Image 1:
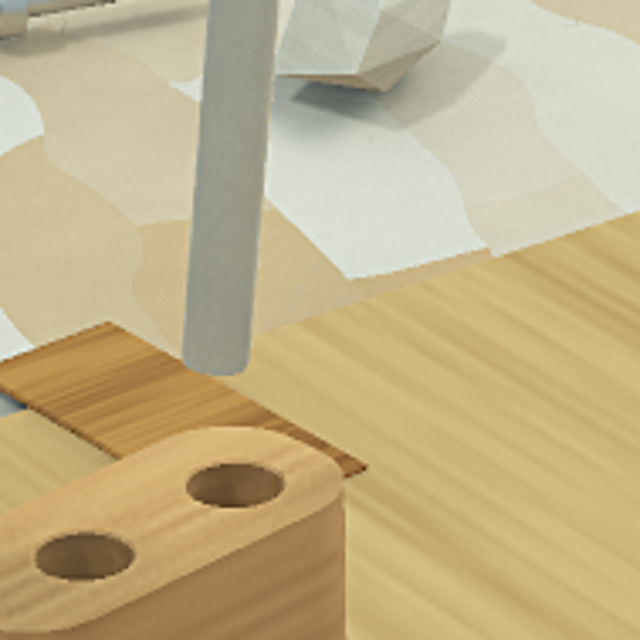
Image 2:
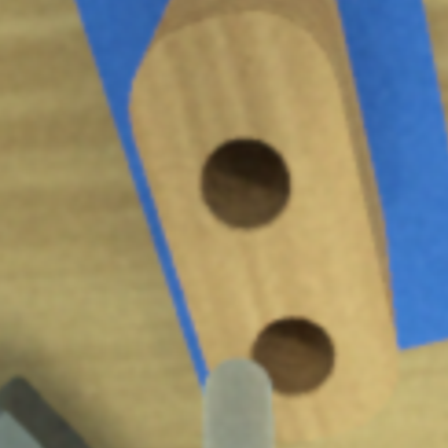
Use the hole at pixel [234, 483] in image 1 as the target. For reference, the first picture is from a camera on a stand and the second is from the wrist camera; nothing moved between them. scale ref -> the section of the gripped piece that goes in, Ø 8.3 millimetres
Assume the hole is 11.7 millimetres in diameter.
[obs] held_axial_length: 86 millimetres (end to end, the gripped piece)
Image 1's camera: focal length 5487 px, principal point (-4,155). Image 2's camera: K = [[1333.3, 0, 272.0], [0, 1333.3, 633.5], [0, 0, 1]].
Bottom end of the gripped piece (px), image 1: (214,364)
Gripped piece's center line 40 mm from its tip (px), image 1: (241,39)
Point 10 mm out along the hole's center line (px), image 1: (232,409)
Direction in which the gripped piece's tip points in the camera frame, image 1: [-0.06, 0.95, 0.30]
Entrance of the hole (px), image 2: (293,357)
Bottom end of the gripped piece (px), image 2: (237,383)
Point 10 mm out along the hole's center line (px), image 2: (291,389)
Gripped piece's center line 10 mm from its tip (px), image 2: (239,431)
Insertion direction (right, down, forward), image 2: [0.03, -0.59, 0.80]
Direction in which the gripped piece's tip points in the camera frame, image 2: [-0.03, -0.70, 0.71]
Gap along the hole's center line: 2.04 cm
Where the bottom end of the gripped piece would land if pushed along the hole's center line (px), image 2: (245,317)
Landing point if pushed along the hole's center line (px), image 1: (218,517)
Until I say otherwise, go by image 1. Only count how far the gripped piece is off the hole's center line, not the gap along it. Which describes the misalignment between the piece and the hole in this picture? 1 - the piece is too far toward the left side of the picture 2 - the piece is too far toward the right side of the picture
1
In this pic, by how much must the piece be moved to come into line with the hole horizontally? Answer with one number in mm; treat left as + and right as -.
-2.0 mm
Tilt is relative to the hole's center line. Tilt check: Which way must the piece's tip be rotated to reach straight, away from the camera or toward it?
The tip must be rotated 7° away from the camera.
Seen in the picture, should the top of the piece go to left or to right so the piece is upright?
left
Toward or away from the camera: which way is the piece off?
Toward the camera
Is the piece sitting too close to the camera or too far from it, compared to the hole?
Too close
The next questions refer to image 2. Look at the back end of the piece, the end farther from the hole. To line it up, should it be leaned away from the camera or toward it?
Toward it
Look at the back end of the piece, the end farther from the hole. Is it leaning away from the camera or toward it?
Away
